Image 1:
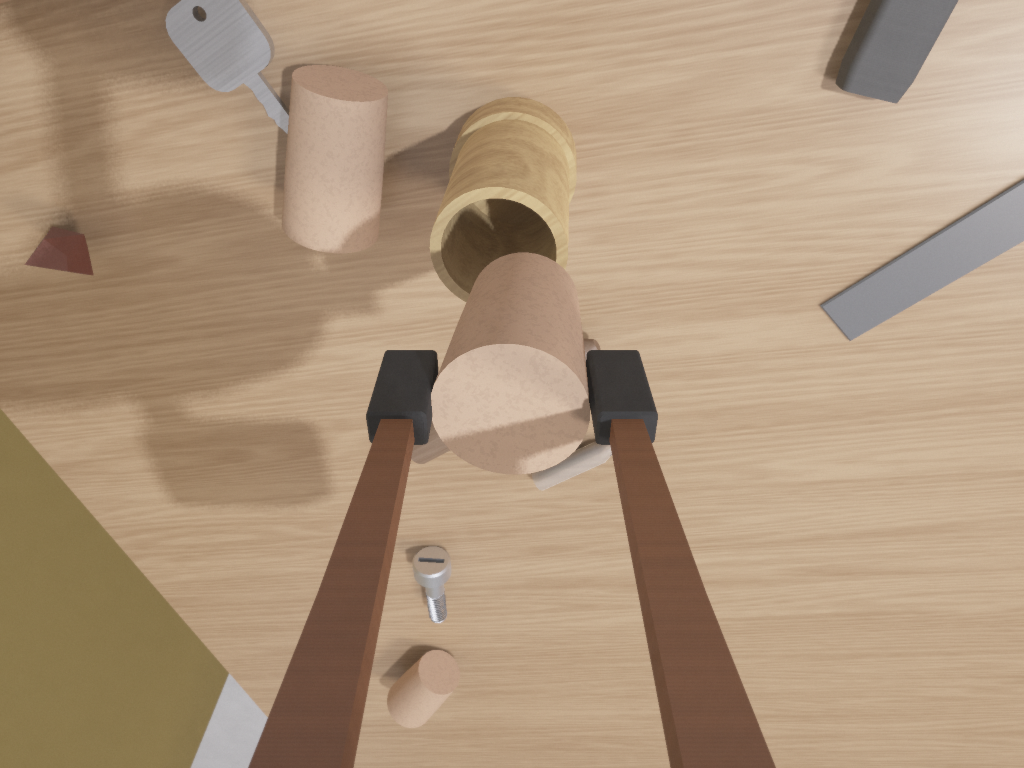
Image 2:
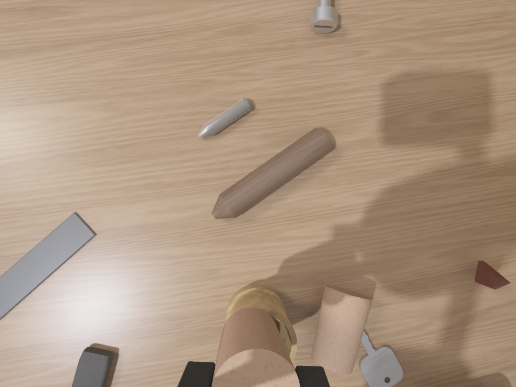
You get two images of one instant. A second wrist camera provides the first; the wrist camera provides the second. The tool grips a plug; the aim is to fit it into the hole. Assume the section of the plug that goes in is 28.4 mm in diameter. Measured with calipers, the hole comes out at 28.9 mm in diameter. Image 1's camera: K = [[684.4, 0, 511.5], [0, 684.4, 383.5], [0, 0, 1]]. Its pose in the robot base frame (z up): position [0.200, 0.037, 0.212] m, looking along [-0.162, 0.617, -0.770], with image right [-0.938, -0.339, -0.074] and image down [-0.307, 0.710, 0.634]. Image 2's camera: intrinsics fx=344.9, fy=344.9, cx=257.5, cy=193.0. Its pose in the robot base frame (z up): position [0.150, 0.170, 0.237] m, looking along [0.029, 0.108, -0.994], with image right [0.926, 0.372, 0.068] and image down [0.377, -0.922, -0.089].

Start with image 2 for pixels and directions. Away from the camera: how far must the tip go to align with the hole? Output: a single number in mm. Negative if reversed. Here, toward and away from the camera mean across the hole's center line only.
9
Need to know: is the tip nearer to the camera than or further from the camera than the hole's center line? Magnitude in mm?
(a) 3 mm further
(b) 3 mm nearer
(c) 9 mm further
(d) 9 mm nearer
d
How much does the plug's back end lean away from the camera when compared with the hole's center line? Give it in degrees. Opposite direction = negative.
6
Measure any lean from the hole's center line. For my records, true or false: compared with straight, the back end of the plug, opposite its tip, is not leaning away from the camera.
False
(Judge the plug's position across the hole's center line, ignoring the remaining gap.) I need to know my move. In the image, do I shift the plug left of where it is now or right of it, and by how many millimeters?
Right of it, 5 mm
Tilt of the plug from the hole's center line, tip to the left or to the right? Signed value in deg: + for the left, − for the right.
-1
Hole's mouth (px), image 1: [498, 253]
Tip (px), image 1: [524, 302]
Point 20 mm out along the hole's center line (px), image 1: [490, 296]
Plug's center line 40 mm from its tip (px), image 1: [511, 395]
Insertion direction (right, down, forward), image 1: [0.07, -0.63, 0.77]
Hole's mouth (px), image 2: [262, 344]
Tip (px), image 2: [249, 335]
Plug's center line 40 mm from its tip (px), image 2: [254, 383]
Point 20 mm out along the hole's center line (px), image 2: [266, 360]
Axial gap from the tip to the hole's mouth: 10 mm
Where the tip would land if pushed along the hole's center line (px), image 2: [248, 328]
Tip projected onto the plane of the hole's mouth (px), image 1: [527, 280]
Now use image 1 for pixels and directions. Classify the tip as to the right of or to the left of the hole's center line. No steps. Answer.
Right
